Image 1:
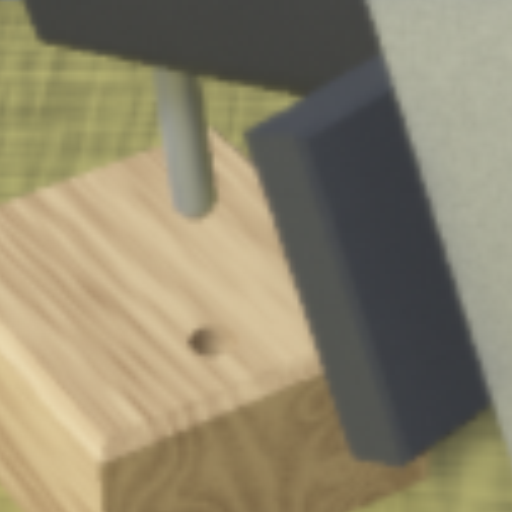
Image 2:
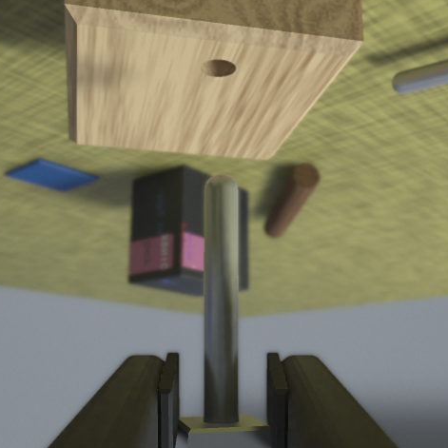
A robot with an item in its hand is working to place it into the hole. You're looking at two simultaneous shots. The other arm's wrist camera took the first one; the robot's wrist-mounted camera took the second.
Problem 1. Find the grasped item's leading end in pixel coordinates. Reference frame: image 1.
(197, 216)
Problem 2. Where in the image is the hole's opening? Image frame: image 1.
(213, 341)
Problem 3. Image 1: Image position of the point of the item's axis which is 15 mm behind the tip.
(179, 99)
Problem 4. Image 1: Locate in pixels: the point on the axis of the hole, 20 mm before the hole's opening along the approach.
(206, 200)
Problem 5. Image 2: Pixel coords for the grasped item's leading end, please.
(221, 174)
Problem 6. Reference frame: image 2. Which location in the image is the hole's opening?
(218, 68)
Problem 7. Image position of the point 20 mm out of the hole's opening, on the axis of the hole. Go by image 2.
(217, 187)
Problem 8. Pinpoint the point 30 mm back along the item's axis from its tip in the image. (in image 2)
(221, 374)
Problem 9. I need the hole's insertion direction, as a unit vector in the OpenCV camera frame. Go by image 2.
[0.01, -0.96, 0.28]
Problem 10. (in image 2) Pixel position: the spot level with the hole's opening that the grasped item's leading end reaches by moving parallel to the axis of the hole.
(221, 71)
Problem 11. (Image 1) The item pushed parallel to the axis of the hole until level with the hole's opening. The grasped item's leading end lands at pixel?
(203, 339)
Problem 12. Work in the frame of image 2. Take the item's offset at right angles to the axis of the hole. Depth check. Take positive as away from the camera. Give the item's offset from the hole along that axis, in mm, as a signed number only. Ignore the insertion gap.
+1.1
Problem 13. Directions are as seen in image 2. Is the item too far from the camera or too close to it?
Too far from the camera, by 1.1 mm.
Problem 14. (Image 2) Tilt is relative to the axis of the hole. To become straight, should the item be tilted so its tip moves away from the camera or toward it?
It should be tilted so its tip moves away from the camera.
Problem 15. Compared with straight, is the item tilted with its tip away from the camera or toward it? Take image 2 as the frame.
It's tilted with its tip toward the camera.
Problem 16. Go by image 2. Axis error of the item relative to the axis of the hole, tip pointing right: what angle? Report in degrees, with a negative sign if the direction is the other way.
0
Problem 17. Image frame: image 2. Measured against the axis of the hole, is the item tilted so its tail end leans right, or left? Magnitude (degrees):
0°
